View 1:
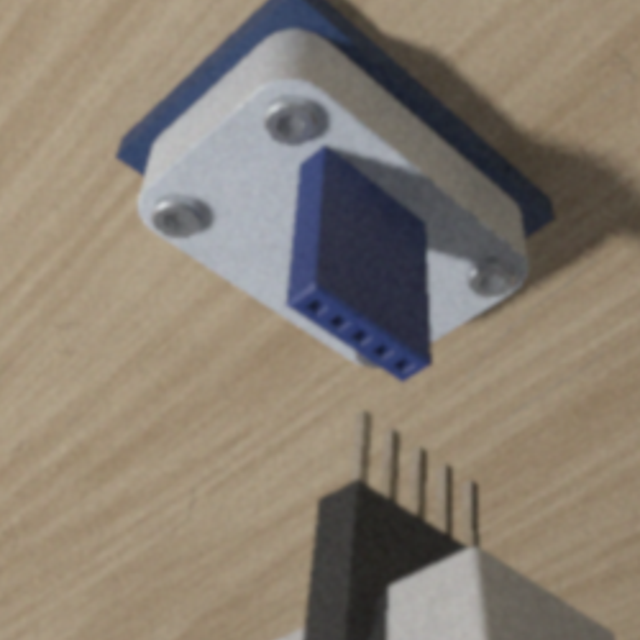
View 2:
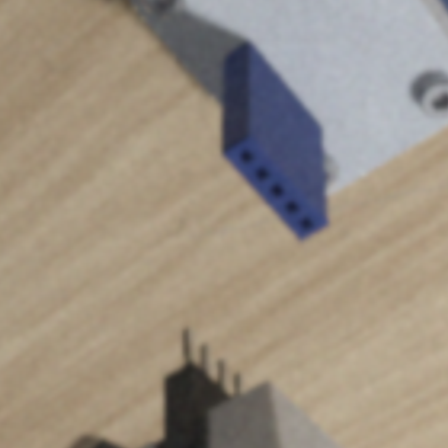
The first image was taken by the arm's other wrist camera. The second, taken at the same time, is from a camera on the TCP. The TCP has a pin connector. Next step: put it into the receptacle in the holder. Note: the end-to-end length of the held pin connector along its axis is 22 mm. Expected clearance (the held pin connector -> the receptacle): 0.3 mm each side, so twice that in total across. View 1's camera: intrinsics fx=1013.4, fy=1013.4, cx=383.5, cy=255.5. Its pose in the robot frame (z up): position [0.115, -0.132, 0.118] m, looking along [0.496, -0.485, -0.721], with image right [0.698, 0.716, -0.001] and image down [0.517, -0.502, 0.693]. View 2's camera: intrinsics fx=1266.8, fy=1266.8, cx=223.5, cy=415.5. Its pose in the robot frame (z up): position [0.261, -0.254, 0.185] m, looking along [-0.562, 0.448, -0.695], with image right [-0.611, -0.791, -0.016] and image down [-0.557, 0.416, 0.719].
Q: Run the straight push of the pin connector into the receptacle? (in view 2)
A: No. Tilt the pin connector's back end 3° left, pivoting on its leading end. Move the pin connector 7.2 mm right and 10.2 mm toward the camera. Then guide it straight in.
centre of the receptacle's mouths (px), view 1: [361, 337]
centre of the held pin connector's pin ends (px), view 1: [419, 450]
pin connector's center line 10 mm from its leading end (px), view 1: [416, 550]
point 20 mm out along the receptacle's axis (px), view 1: [357, 488]
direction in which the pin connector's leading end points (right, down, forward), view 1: [0.05, -0.69, 0.72]
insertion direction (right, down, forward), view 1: [0.00, -0.69, 0.72]
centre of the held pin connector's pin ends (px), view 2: [222, 361]
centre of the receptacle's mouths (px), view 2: [276, 191]
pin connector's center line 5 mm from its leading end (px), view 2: [223, 388]
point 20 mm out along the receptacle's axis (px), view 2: [278, 285]
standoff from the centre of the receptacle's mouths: 23.2 mm
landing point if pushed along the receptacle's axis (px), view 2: [224, 249]
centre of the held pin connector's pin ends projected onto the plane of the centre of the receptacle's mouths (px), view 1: [414, 269]
